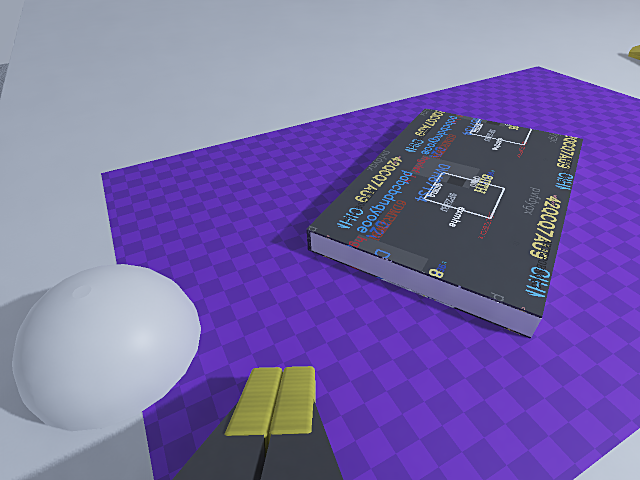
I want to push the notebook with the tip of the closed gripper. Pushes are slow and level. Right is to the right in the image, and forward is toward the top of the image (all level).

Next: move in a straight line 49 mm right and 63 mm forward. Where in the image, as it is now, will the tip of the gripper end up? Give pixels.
(407, 244)

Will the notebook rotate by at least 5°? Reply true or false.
false
